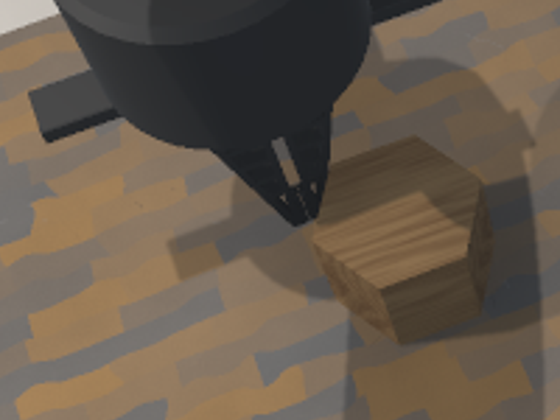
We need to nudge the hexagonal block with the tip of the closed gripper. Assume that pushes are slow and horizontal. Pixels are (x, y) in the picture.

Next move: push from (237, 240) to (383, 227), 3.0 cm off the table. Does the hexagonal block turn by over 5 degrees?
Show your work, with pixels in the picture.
In the picture, it goes mostly right.
The center of mass is at (407, 241). Projected to the push's height, it's at (402, 225).
The push's line passes through the center of mass.
Pushing right, through the center of mass, slides it with almost no turn.
Answer: No.
